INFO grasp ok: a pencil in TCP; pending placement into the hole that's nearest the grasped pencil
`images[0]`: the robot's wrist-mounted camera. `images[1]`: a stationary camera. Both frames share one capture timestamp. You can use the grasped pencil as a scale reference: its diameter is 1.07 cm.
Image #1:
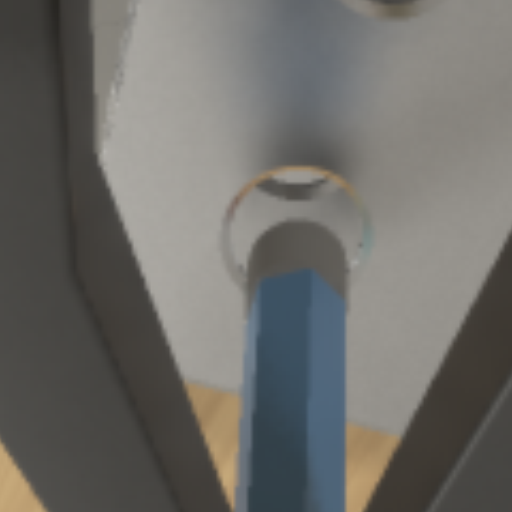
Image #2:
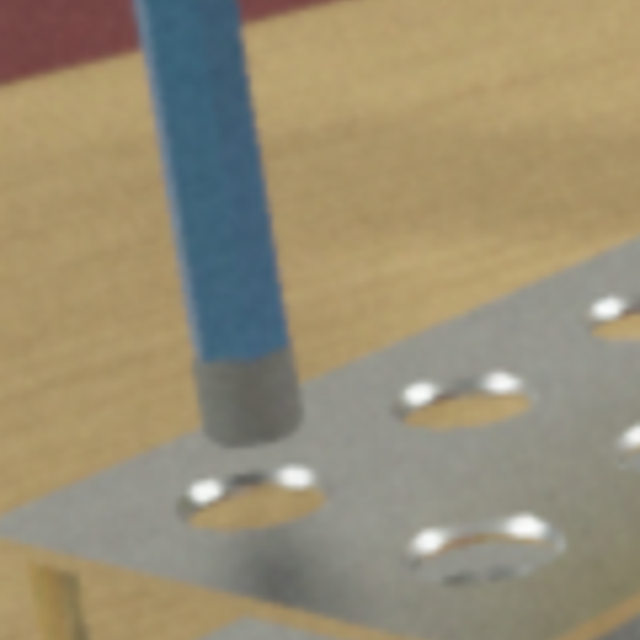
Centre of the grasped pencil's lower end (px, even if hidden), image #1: (297,262)
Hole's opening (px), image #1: (296,241)
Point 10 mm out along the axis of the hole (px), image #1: (294,291)
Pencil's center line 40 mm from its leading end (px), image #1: (289,495)
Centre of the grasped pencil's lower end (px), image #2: (254,432)
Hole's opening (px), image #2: (255,499)
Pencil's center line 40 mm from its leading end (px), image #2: (197,70)
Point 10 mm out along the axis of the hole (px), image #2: (241,412)
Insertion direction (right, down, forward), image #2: [0.05, 0.92, 0.38]
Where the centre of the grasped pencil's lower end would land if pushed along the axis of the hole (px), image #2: (264,494)
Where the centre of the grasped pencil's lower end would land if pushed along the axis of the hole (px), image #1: (298,227)

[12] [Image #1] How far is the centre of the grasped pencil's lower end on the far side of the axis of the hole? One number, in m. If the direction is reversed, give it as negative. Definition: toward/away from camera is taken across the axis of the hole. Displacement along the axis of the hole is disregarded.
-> -0.0017

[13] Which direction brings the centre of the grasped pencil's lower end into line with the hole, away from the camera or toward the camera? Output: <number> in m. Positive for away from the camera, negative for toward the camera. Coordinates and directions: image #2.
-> -0.0013

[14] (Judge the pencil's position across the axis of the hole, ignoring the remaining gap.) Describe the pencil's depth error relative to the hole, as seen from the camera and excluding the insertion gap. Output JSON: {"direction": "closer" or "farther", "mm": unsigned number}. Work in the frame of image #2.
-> {"direction": "farther", "mm": 1.3}
